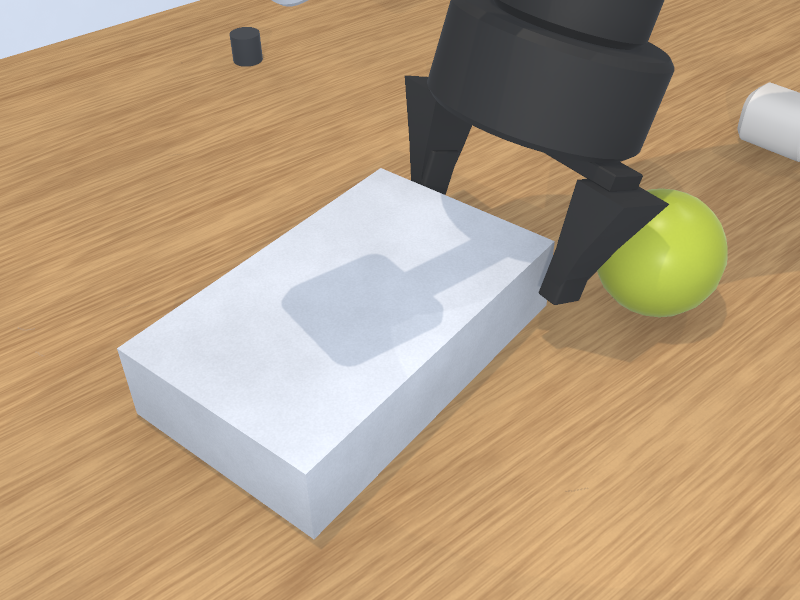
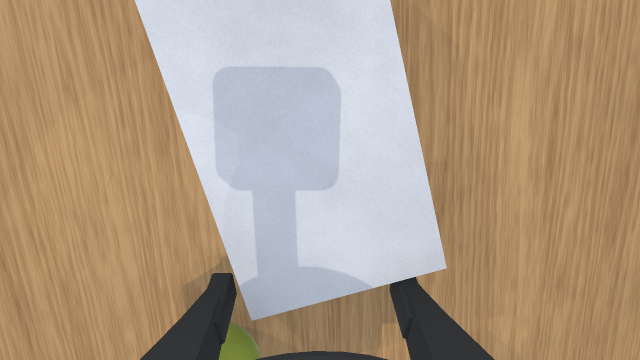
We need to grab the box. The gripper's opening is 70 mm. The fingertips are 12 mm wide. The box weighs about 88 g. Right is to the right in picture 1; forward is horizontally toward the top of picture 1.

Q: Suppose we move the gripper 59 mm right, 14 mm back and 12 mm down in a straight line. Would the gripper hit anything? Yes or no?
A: Yes
